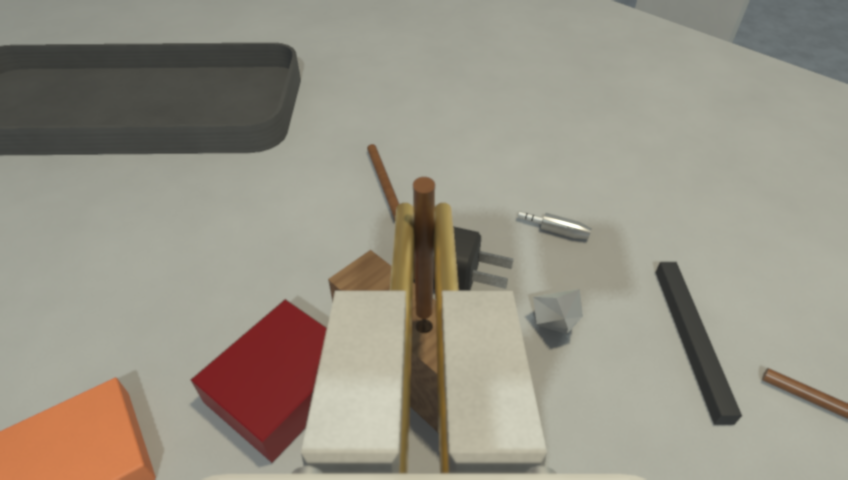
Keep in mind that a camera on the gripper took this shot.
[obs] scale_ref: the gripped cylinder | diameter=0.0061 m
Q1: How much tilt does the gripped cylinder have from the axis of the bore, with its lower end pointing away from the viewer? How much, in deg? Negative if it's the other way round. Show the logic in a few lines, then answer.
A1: If it were straight, the gripped cylinder would be seen about 37° from end-on
It's seen about 31° from end-on
Its tail end leans 37 - 31 = 6° toward the viewer, so its lower end points away from the viewer
So: 6
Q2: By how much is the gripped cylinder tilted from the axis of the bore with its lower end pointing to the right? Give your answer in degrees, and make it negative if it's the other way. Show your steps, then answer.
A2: Lower end at (424, 311)
50 mm back along its center line: (424, 221)
If it were straight, that would be at (423, 209)
The difference has a component of 0.3 px to the right
At about 3.44 px/mm, that's 0.3 / 3.44 = 0.1 mm
Its tail end leans asin(0.1 / 50) = 0° that way
So: 0
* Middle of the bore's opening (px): (424, 326)
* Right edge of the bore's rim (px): (433, 326)
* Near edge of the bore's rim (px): (424, 333)
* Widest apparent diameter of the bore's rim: 18 px
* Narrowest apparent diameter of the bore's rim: 15 px
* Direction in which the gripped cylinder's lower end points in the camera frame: [0.00, 0.62, 0.78]
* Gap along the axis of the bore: 8.9 mm
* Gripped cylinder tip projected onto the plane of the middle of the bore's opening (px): (424, 326)
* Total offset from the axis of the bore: 0.1 mm
